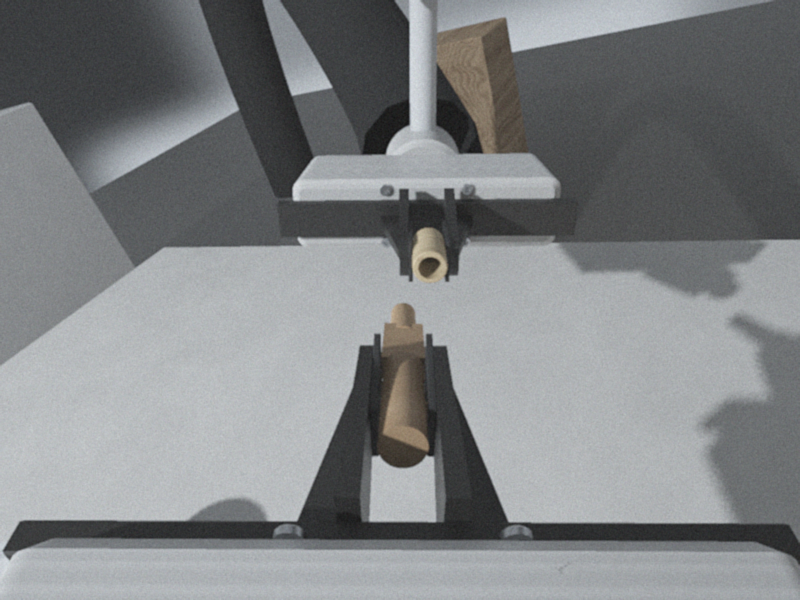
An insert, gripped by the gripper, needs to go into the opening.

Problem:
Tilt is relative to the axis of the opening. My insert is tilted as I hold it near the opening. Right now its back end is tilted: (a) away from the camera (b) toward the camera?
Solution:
b

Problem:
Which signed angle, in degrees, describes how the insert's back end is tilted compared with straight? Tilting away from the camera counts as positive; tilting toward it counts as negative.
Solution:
-5°

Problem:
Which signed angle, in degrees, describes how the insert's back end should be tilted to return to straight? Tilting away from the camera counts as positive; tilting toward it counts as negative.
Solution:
+5°

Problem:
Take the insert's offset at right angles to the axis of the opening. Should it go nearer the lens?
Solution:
Yes

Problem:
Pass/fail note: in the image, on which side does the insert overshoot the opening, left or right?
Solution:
Left

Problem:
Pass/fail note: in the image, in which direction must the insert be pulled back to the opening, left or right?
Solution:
Right
